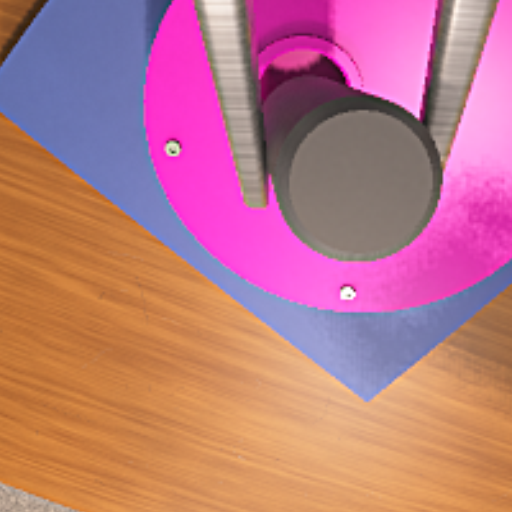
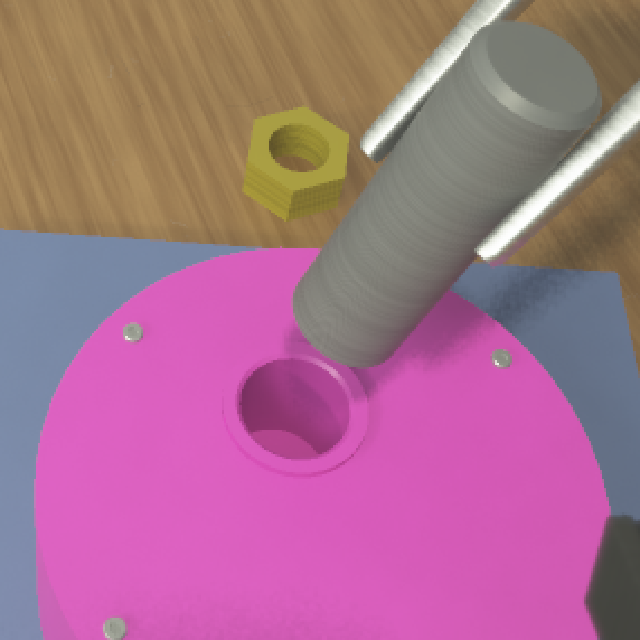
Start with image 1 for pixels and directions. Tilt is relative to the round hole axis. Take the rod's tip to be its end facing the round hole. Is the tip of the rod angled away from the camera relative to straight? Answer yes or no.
yes
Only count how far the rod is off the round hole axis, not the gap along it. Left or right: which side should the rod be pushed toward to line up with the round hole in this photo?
left
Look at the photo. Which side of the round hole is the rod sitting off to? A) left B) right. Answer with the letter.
B
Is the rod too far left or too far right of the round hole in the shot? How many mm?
Right, 2.8 mm
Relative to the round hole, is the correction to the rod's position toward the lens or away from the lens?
Away from the lens
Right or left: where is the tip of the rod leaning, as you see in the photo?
left
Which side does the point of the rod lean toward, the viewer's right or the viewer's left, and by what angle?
The viewer's left, 5.8°
